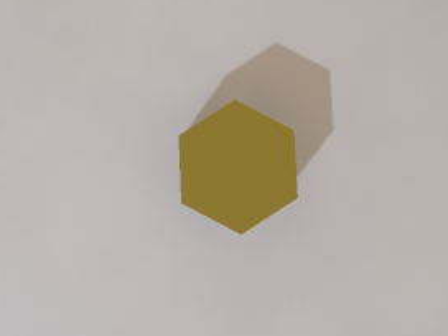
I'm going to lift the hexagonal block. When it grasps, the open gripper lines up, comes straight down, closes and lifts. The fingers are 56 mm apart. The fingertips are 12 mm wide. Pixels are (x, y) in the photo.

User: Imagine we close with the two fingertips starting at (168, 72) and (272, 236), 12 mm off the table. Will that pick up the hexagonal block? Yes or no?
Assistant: Yes
